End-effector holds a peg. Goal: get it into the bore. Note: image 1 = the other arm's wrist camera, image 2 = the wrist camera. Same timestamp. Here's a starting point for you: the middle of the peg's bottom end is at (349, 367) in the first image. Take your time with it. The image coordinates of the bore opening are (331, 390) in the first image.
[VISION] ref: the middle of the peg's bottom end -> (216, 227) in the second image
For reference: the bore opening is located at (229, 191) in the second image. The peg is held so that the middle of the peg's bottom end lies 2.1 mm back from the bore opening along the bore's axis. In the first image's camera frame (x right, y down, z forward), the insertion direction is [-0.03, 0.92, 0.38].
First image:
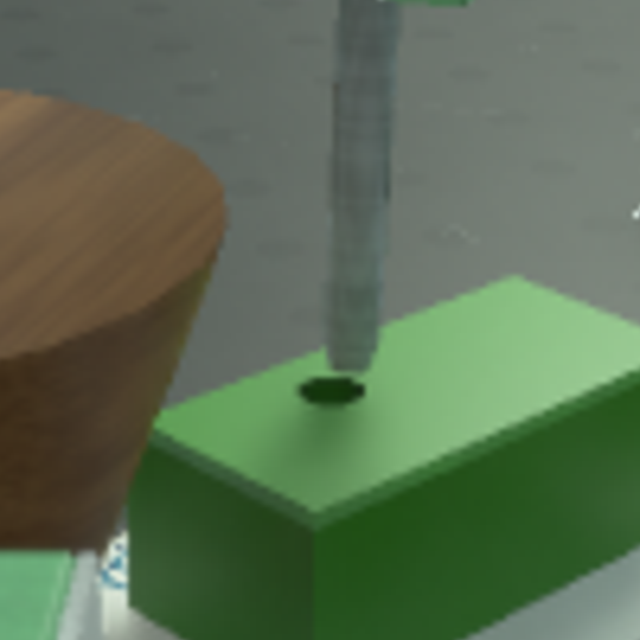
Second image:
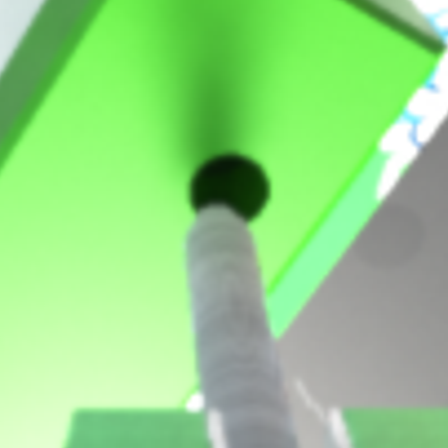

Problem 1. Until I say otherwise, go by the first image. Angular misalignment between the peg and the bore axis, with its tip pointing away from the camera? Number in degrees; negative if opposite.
1
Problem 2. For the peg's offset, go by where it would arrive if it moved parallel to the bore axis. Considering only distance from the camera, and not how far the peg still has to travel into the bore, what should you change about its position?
Move it closer to the camera
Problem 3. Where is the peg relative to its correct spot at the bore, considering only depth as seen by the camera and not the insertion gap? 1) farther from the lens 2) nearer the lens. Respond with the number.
1
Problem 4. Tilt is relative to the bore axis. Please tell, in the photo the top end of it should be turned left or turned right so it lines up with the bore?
left
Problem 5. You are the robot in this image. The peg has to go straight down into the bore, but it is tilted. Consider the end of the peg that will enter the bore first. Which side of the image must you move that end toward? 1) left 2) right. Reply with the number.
2
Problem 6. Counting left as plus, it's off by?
-2.3 mm
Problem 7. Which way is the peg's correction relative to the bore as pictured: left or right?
Left
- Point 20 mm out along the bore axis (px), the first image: (333, 247)
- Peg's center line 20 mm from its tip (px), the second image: (230, 319)
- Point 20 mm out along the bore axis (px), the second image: (253, 279)
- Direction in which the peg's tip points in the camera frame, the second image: [0.04, -0.43, 0.90]
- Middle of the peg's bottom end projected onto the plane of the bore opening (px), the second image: (214, 219)
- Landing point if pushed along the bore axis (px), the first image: (349, 381)
